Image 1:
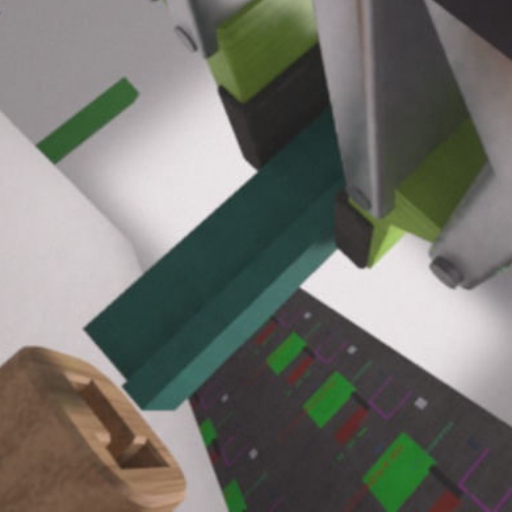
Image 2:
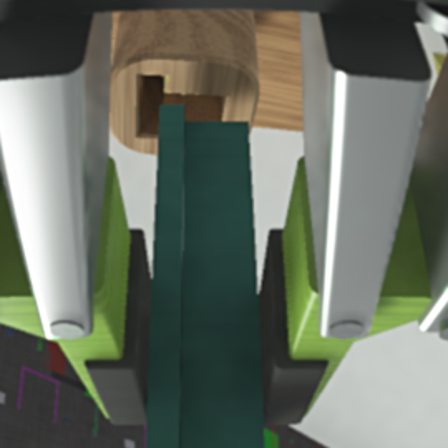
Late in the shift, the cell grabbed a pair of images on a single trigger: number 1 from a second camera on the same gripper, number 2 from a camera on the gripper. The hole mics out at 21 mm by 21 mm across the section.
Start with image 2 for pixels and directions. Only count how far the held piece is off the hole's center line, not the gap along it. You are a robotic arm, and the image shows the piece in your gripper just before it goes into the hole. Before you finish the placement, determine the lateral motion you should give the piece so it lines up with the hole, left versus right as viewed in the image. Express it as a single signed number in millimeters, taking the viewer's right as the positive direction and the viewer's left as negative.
-5.8 mm
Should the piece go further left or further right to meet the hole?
left
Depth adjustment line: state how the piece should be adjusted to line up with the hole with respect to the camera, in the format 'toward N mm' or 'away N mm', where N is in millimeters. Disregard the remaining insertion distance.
toward 1.9 mm
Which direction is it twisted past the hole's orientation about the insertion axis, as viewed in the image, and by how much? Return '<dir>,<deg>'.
counterclockwise,6
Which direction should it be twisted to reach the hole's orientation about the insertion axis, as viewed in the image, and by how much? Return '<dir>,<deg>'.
clockwise,6
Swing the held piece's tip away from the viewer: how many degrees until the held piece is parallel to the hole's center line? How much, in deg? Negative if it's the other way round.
0
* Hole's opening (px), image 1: (111, 419)
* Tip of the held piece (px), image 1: (125, 370)
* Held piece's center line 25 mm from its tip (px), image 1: (223, 278)
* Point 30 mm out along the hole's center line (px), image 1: (234, 302)
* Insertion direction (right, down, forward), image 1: [-0.70, 0.67, -0.25]
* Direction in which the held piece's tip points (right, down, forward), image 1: [-0.70, 0.67, -0.25]
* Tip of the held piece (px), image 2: (205, 134)
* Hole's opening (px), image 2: (181, 109)
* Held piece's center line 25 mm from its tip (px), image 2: (205, 215)
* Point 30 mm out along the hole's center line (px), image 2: (178, 203)
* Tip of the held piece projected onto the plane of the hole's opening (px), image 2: (205, 115)
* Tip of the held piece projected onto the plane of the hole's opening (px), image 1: (97, 396)
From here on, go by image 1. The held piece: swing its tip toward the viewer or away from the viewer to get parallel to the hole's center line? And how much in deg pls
0 deg
